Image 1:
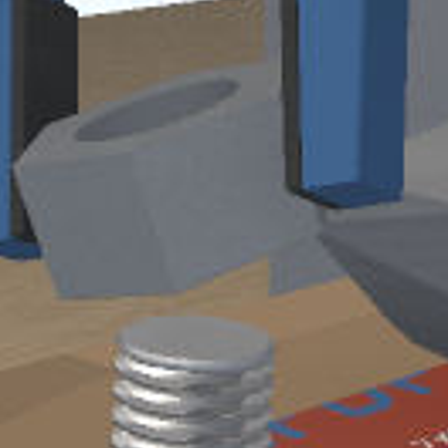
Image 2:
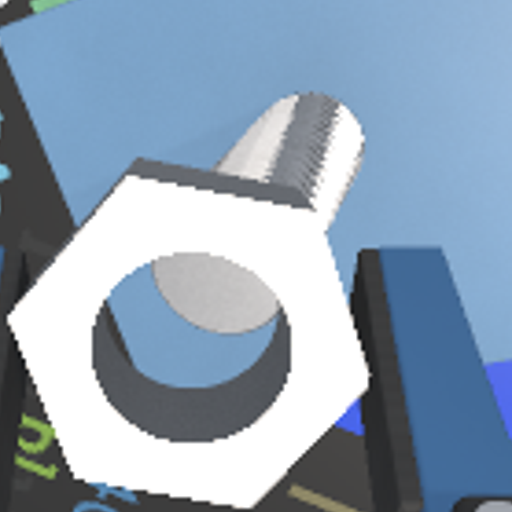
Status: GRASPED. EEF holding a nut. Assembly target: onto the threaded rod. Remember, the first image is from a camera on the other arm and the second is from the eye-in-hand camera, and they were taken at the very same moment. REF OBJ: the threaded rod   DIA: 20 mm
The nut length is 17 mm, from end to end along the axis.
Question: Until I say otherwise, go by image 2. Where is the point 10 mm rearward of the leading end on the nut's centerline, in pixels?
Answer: (191, 330)
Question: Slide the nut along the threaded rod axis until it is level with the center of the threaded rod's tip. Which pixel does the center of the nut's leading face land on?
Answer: (219, 268)
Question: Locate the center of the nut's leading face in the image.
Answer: (191, 306)
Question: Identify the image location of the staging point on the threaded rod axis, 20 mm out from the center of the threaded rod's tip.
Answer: (168, 339)
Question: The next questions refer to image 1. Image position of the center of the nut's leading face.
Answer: (200, 243)
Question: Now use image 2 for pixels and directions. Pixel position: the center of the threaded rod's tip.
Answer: (219, 269)
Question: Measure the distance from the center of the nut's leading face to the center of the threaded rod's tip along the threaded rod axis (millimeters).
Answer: 12
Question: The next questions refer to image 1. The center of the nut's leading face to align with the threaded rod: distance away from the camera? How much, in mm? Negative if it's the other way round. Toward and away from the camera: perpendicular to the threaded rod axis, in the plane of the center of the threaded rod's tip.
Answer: 0
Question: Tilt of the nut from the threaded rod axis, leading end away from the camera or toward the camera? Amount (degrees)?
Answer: 1 degree away
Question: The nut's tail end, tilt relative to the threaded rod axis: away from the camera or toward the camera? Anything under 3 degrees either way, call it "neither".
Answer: neither
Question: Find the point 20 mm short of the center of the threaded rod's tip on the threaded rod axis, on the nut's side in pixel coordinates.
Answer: (205, 175)
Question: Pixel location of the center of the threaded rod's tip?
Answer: (196, 336)
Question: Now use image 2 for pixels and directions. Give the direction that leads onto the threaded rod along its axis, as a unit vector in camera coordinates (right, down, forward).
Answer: [0.30, -0.43, 0.85]
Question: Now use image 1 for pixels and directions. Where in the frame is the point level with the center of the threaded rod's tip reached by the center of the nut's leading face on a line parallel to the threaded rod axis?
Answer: (195, 337)
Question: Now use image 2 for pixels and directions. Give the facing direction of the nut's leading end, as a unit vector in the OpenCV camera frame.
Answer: [0.00, -0.28, 0.96]
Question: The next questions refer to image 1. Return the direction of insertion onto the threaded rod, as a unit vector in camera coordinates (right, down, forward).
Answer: [-0.05, 0.97, 0.22]
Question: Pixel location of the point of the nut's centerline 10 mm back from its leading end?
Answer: (175, 165)
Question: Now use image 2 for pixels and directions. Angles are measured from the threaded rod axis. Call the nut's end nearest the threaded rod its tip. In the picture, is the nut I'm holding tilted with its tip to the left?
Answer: Yes
